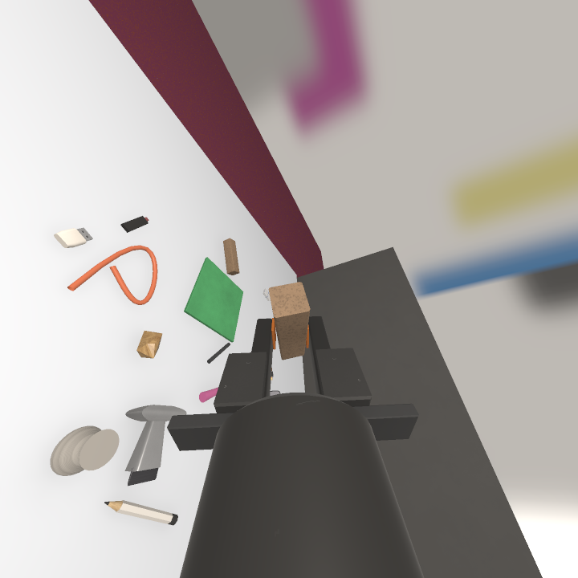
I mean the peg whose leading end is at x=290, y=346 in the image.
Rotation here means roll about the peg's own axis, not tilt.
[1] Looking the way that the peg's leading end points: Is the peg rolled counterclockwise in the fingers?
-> yes
